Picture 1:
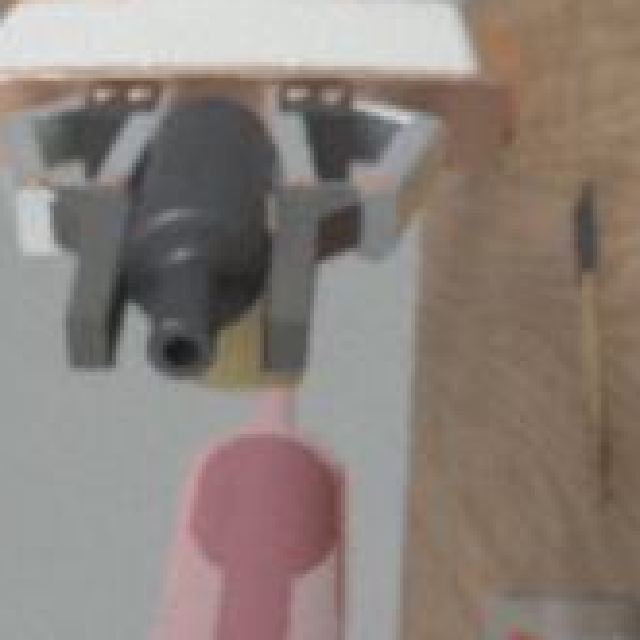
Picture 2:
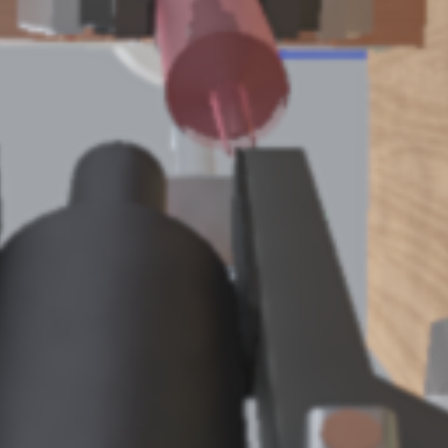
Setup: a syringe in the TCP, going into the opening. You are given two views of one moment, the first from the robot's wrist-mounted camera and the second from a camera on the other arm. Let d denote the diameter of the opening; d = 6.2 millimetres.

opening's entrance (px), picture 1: [181, 352]
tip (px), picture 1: [277, 399]
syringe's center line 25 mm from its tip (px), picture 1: [267, 493]
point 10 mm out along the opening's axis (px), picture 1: [175, 387]
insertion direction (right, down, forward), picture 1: [-0.01, -0.69, 0.72]
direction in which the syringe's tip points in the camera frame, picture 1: [0.02, -0.60, 0.80]
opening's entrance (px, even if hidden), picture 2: [119, 181]
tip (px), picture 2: [240, 146]
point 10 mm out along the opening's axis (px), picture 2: [122, 141]
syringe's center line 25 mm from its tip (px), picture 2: [226, 89]
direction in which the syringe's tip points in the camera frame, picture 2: [0.04, 0.31, -0.95]
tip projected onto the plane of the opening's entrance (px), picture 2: [251, 242]
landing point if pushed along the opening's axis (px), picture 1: [281, 309]
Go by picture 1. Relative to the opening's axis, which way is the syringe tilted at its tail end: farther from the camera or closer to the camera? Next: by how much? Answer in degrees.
6° closer
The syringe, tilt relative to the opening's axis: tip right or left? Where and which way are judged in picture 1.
right
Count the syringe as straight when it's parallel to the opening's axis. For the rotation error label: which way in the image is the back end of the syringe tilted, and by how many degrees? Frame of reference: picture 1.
Left, 2°
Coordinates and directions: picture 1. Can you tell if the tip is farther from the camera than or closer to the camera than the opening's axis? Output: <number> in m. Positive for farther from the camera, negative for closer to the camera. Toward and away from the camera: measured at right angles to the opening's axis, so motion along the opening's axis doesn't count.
-0.0100
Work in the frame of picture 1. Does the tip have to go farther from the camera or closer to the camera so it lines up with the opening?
farther
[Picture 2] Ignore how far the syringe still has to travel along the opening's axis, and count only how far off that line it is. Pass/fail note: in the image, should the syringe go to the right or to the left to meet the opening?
To the left
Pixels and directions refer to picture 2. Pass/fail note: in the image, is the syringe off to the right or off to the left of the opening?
Off to the right
